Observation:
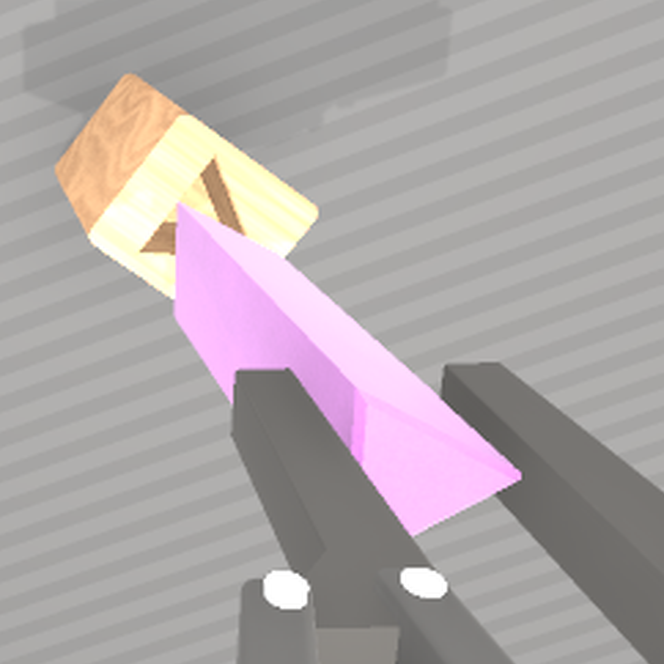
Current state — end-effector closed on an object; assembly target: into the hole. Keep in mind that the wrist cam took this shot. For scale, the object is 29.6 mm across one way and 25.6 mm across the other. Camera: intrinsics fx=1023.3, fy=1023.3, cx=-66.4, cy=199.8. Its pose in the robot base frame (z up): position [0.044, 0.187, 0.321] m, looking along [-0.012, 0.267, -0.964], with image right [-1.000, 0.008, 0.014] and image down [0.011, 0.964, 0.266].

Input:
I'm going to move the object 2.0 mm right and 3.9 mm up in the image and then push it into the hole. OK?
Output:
Not yet. Roll the object 37° clockwise, as seen from its back end. Then make that move, and slide it straight in.
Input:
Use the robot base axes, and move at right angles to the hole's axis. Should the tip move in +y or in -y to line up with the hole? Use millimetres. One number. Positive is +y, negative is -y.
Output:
-3.9
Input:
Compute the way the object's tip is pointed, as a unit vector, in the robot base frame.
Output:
[-0.01, 0.02, -1.00]
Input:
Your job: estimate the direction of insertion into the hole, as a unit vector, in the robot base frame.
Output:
[0.00, 0.00, -1.00]
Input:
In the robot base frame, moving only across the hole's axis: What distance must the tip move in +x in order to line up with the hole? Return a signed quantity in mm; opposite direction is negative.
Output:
-2.0
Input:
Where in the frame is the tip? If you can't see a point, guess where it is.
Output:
[209, 256]
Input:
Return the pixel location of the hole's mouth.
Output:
[203, 224]
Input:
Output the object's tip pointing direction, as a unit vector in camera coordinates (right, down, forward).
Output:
[-0.01, -0.25, 0.97]
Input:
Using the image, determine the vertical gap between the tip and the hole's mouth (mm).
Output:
13.9 mm
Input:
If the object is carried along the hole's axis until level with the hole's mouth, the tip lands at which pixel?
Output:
[194, 239]
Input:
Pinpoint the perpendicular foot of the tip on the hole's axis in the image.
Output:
[218, 241]
